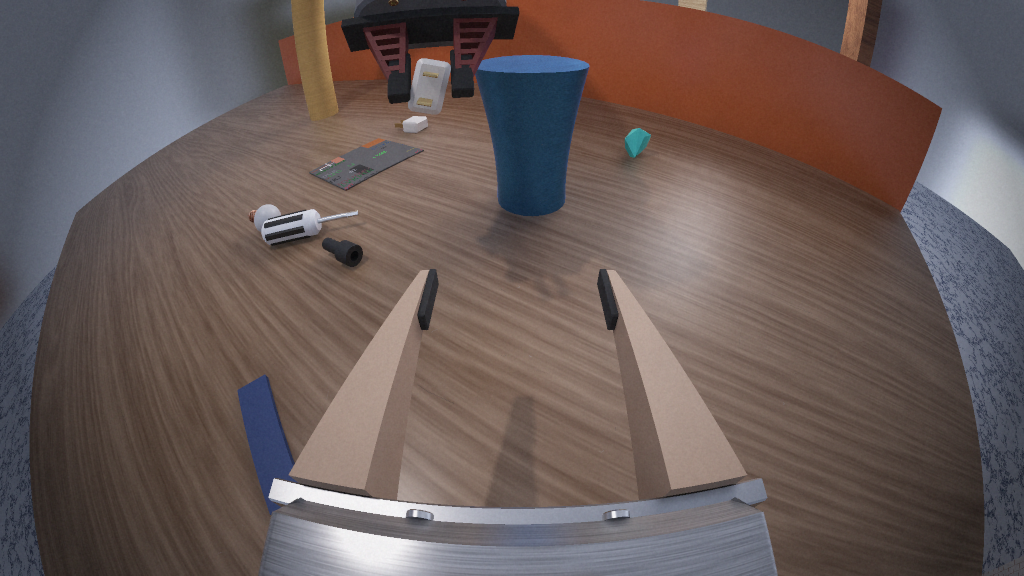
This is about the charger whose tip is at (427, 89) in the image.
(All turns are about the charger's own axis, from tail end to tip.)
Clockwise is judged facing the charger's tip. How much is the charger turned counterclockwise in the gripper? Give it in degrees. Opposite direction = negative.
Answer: -15
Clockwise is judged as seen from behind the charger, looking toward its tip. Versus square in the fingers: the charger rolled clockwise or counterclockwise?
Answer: Counterclockwise
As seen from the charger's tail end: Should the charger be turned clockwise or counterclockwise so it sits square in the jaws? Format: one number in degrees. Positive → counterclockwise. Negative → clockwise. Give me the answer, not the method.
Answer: -15
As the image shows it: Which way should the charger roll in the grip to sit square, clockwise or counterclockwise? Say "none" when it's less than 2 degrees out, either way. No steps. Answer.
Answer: Counterclockwise
